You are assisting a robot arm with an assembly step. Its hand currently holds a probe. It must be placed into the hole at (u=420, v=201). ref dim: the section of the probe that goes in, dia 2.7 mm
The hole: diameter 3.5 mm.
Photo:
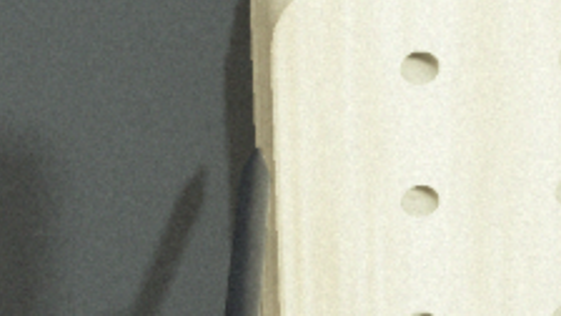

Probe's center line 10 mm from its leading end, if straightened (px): [272, 221]
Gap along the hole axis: 2.9 mm
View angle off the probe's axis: 37 degrees
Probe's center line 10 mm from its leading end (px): [250, 224]
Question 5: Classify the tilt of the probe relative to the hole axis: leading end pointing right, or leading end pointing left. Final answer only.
Right
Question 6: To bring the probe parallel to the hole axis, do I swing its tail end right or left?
Right
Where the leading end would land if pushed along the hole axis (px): [254, 128]
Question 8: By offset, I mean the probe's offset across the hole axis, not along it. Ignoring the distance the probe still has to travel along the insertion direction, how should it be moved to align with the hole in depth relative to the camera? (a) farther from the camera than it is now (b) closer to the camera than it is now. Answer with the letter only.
a
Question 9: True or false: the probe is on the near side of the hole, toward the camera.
True
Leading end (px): [258, 148]
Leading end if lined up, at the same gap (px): [426, 221]
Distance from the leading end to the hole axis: 17.0 mm
